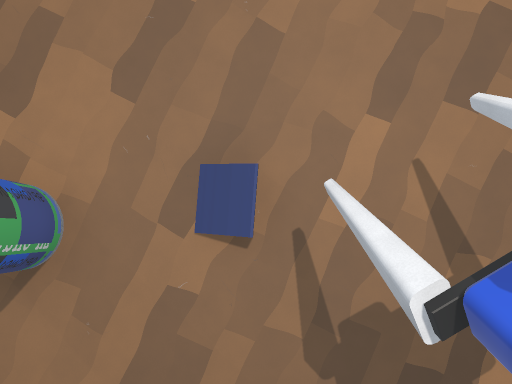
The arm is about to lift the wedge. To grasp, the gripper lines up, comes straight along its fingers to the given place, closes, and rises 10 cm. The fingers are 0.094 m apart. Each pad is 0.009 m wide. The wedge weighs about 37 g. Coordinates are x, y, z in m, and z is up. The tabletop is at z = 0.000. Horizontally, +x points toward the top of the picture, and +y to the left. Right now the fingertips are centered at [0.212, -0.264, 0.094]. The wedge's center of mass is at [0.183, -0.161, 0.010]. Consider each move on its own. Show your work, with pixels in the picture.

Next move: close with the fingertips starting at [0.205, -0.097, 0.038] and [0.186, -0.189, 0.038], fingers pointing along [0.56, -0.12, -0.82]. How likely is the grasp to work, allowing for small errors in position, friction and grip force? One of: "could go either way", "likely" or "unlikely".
Open fingertips: [142, 167] and [273, 194]
Their height above the table: 0.038 m
Way in: clear.
Between the pads: nothing. They close 0.007 m short of it.
Answer: unlikely

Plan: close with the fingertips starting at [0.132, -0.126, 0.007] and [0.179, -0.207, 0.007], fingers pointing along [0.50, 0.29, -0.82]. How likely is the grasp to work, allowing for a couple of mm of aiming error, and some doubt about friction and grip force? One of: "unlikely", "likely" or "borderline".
Open fingertips: [187, 269] and [295, 206]
Their height above the table: 0.007 m
Way in: clear.
The fingers overlap it by 0.013 m from their tips.
They meet a corner or a slope.
That's too steep for friction to hold.
Answer: unlikely
